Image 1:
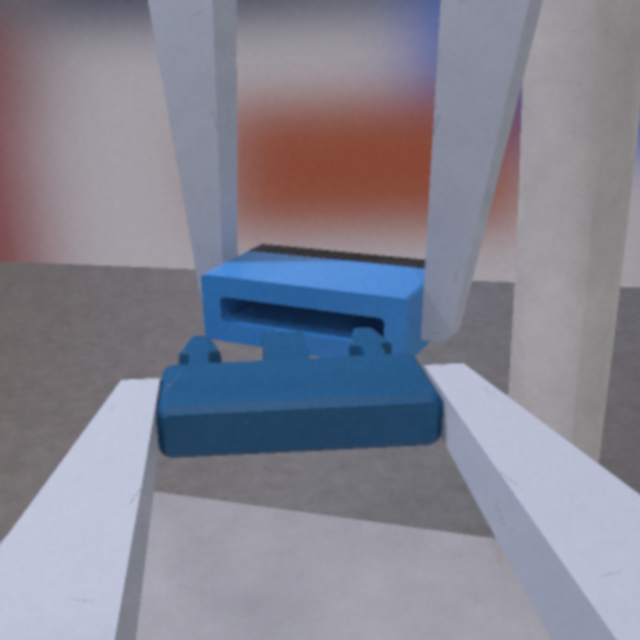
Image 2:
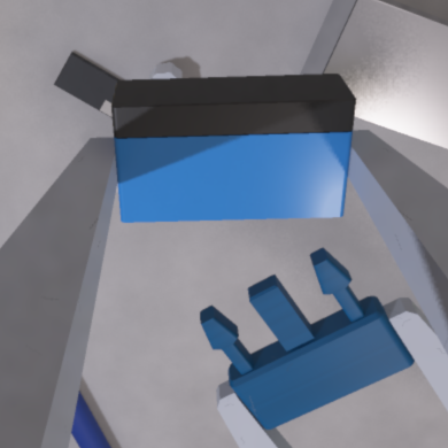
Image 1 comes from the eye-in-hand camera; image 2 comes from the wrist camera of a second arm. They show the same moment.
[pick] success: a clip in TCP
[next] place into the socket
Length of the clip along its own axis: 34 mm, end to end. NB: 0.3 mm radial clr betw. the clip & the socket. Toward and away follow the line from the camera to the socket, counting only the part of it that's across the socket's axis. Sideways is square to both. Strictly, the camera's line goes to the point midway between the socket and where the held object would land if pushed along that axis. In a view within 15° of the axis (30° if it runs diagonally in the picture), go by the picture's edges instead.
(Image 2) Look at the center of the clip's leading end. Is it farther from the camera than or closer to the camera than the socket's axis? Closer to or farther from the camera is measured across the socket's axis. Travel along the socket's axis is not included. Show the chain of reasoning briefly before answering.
Image 2: leading end at (261, 286), socket at (229, 201)
Image 1: leading end at (281, 345), socket at (298, 320)
Let g be the gap along the axis, d the offset away from image 2's camera, and s the offset to the right in image 2
s ≈ 6.9 mm
In image 2 it looks 17.7 mm out along the axis: 0.86 g - 0.51 d + 0.02 s = 17.7
In image 1 it looks 1.8 mm across the axis (down is positive): 0.85 d + 0.53 s = 1.8
Solving: g = 19.1 mm, d = -2.2 mm
=> Closer
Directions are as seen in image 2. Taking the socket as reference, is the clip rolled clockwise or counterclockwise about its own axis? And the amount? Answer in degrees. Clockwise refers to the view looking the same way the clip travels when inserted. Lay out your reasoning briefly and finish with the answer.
Across its leading end, its midline runs from (200, 317) to (325, 252)
Matched to the socket, that would run from (200, 317) to (325, 252)
So it's rolled about 0°
=> 0°
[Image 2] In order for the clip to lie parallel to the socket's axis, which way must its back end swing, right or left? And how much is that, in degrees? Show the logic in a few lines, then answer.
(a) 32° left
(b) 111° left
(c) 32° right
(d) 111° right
Leading end at (261, 286)
30 mm back along its center line: (328, 377)
If it were straight, that would be at (256, 388)
The difference has a component of 70.3 px right
At about 4.43 px/mm, that's 70.3 / 4.43 = 15.9 mm
Its back end leans asin(15.9 / 30) = 32° that way, so its leading end points left
=> a
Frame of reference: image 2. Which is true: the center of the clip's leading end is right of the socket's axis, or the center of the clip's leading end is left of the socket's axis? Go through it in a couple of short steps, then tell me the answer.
Leading end at (261, 286), socket at (229, 201)
Gap along the axis ≈ 19.1 mm
Pushed straight in, it lands at (264, 208)
Its miss has a component of 35.1 px right
Scale that way ≈ 5.08 px/mm
Offset = 35.1 / 5.08 = 6.9 mm
=> Right
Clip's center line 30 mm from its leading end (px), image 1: (297, 416)
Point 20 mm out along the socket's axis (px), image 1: (245, 357)
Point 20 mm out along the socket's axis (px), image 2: (228, 281)
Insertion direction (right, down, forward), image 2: [-0.03, -0.88, -0.47]
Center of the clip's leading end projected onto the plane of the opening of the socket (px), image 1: (330, 309)
